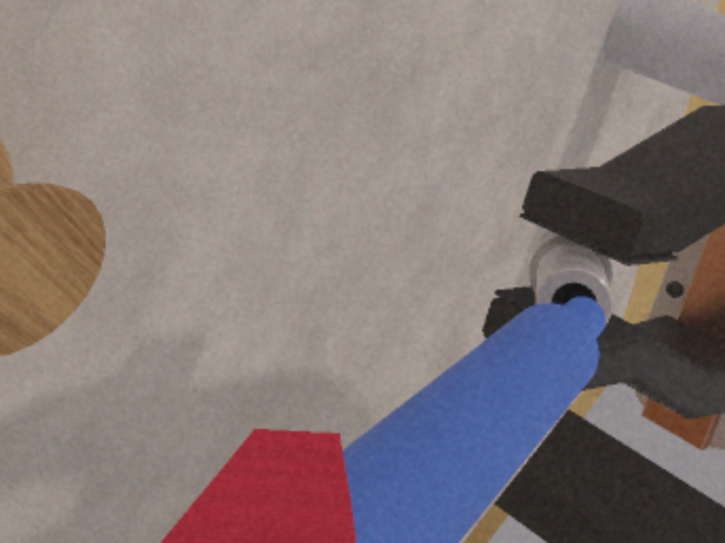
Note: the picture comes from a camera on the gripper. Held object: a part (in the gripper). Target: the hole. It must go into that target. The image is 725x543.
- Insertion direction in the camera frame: [0.21, -0.14, 0.97]
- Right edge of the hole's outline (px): [596, 302]
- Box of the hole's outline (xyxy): [552, 283, 596, 324]
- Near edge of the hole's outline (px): [571, 283]
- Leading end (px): [584, 317]
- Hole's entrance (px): [574, 304]
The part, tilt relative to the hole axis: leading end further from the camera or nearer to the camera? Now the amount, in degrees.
4 deg further
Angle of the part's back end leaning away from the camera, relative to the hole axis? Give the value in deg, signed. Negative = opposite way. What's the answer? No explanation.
-4
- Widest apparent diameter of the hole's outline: 44 px
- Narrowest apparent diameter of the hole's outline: 41 px
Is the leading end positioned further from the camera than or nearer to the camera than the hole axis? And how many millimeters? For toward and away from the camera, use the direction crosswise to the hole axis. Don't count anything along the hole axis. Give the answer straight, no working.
0 mm
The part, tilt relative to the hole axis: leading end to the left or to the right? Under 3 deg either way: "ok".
Right
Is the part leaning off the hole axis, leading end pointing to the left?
No
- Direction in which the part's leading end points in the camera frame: [0.50, -0.11, 0.86]
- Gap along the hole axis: 7 mm
